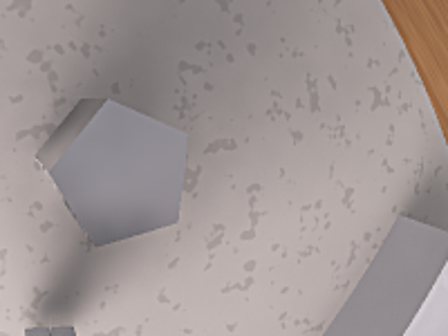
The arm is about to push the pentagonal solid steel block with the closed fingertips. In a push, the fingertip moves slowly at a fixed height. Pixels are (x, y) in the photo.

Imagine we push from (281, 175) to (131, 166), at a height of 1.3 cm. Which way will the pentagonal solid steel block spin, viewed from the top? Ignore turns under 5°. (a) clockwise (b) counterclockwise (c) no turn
c
